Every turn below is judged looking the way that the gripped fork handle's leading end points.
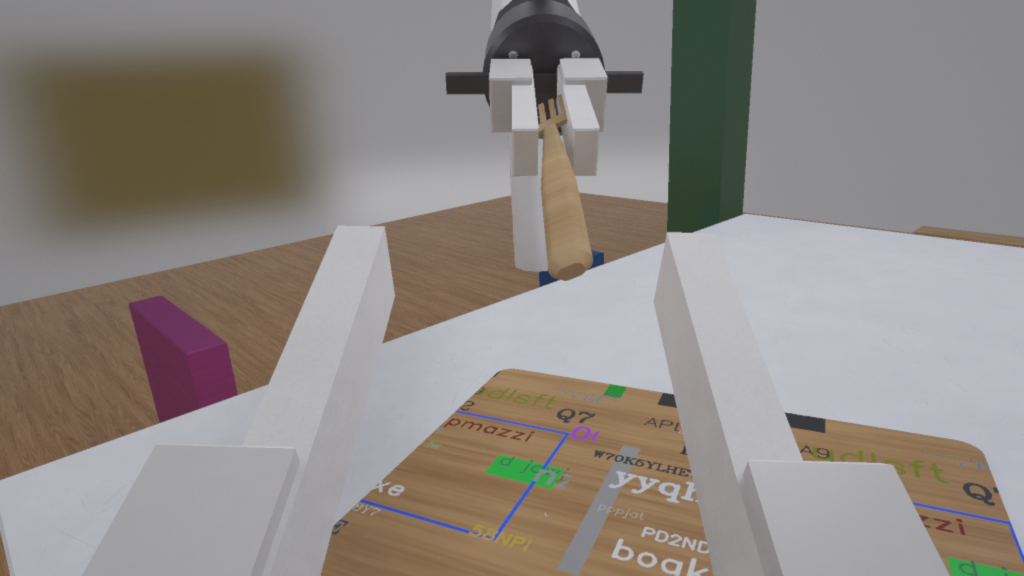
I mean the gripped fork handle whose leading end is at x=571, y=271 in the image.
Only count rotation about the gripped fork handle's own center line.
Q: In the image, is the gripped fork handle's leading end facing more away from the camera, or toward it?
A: toward
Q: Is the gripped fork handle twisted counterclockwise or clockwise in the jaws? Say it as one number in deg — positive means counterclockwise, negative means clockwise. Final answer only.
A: -25
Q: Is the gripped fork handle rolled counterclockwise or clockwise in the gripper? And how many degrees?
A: clockwise, 25°
